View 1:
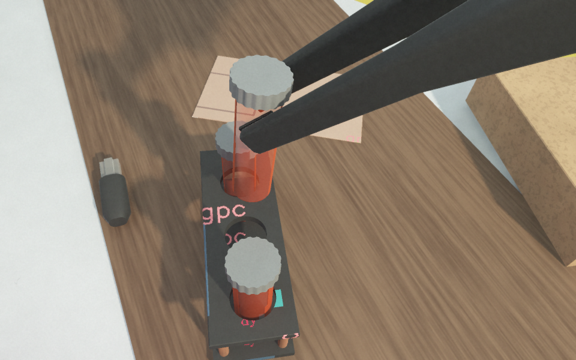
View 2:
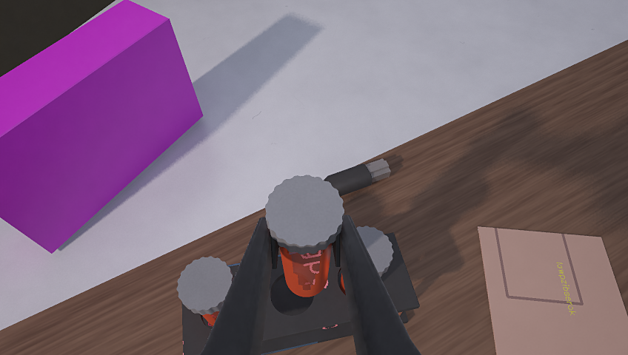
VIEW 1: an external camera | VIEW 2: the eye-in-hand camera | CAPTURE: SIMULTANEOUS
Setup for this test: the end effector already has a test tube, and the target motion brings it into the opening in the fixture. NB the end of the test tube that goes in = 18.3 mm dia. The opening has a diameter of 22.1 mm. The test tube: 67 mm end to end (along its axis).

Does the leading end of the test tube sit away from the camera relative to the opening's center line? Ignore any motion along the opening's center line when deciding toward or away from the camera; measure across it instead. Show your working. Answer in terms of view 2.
View 2: bottom at (306, 276), opening at (292, 293)
View 1: bottom at (251, 187), opening at (245, 234)
Let g be the gap along the axis, d the offset away from view 2's camera, and s the offset to the right in view 2
s ≈ 7.5 mm
In view 2 it looks 5.8 mm out along the axis: 0.3 g + 0.95 d - 0.06 s = 5.8
In view 1 it looks 21.8 mm out along the axis: 0.51 g - 0.01 d + 0.86 s = 21.8
Solving: g = 30.0 mm, d = -2.9 mm
=> No
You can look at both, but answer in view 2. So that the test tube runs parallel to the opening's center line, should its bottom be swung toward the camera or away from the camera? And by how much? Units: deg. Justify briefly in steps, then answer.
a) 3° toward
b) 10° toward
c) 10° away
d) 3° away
Bottom at (306, 276)
50 mm back along its center line: (305, 231)
If it were straight, that would be at (303, 223)
The difference has a component of 8.0 px toward the camera
At about 2.76 px/mm, that's 8.0 / 2.76 = 2.9 mm
Its tail end leans asin(2.9 / 50) = 3° that way, so its bottom points away from the camera
=> a
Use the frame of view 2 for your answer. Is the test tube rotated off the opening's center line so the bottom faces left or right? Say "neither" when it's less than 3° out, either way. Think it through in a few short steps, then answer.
Bottom at (306, 276)
50 mm back along its center line: (305, 231)
If it were straight, that would be at (303, 223)
The difference has a component of 1.1 px right
At about 3.06 px/mm, that's 1.1 / 3.06 = 0.4 mm
Its tail end leans asin(0.4 / 50) = 0° that way
=> neither
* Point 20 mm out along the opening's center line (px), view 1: (245, 213)
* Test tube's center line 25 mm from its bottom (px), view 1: (254, 152)
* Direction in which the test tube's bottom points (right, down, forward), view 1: [-0.12, 0.62, 0.78]
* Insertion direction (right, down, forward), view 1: [-0.07, 0.61, 0.79]
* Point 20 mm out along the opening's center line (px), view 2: (289, 279)
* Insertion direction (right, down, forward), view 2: [0.01, 0.56, 0.83]
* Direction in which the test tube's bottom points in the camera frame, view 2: [-0.01, 0.51, 0.86]
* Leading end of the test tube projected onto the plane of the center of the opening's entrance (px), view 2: (307, 297)
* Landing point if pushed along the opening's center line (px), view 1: (251, 221)
